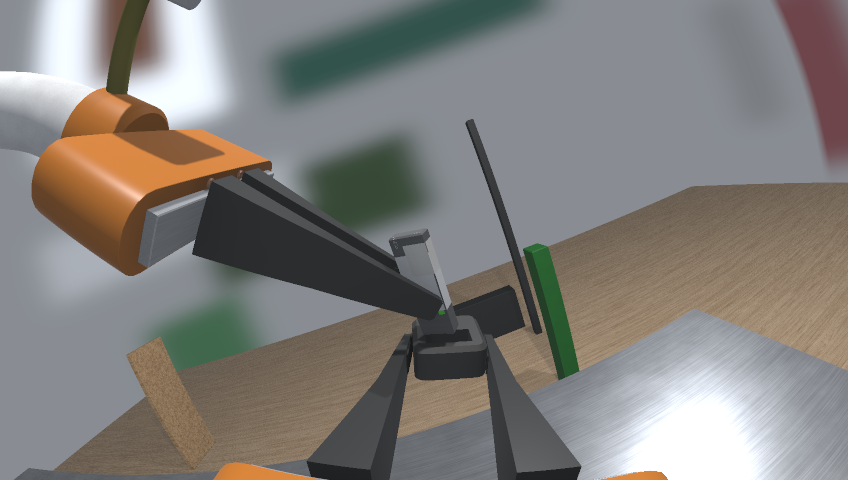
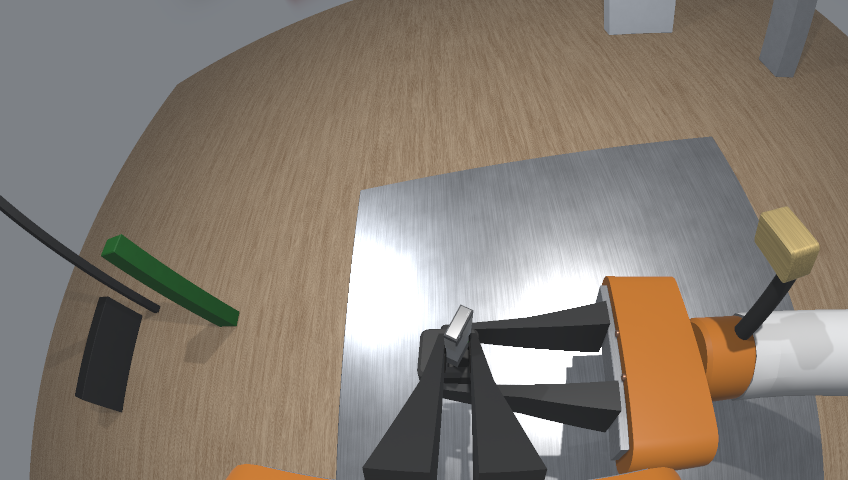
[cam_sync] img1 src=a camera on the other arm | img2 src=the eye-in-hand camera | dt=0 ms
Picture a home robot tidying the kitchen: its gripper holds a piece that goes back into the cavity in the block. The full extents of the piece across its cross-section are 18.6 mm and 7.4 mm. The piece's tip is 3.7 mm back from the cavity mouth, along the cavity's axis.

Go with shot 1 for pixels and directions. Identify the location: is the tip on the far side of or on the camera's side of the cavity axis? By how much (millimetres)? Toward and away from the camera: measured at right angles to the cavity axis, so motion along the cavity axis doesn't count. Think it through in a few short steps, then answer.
Shot 1: tip at (441, 330), cavity at (448, 336)
Shot 2: tip at (458, 352), cavity at (458, 350)
Let g be the gap along the axis, d the offset away from shot 1's camera, and s the offset to the right in shot 1
s ≈ -3.7 mm
In shot 1 it looks 2.8 mm out along the axis: 0.87 g + 0.49 d + 0.01 s = 2.8
In shot 2 it looks 0.1 mm across the axis (right is positive): -0.98 d + 0.18 s = 0.1
Solving: g = 3.7 mm, d = -0.8 mm
So: Camera's side, 0.8 mm
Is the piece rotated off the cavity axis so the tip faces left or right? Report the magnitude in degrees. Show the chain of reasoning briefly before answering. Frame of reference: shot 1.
Tip at (441, 330)
50 mm back along its center line: (411, 246)
If it were straight, that would be at (441, 240)
The difference has a component of 29.4 px left
At about 2.05 px/mm, that's 29.4 / 2.05 = 14.3 mm
Its back end leans asin(14.3 / 50) = 17° that way, so its tip points right
So: Right, 17°
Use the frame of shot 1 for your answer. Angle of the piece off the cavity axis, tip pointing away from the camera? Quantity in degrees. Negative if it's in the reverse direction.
4
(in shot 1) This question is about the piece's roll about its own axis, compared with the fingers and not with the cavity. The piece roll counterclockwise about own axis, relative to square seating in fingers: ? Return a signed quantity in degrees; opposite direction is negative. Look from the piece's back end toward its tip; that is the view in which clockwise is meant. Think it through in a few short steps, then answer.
Across its tip, its midline runs from (427, 331) to (455, 330)
Square in the fingers, that would run from (426, 335) to (456, 326)
So it's rolled about 27° clockwise
So: -27
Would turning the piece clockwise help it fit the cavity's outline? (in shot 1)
No.
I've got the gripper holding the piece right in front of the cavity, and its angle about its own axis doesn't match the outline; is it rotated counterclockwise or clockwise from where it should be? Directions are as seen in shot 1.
It's rotated 27° clockwise from where it should be.
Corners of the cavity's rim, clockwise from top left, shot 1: (424, 331), (468, 328), (472, 340), (426, 343)
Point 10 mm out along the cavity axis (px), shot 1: (448, 319)
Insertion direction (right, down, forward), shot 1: [0.01, 0.97, 0.25]
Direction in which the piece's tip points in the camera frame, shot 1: [0.30, 0.91, 0.29]
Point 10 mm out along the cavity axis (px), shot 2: (457, 342)
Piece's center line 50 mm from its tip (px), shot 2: (458, 326)
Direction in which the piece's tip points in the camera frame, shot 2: [0.09, 0.55, 0.83]
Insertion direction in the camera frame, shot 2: [0.11, 0.77, 0.63]
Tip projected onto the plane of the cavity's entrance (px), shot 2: (458, 355)
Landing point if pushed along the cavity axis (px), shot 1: (441, 336)
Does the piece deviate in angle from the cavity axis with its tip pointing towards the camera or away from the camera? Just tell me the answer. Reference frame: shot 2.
Away
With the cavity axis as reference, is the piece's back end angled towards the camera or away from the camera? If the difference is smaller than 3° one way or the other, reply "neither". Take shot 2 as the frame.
Towards
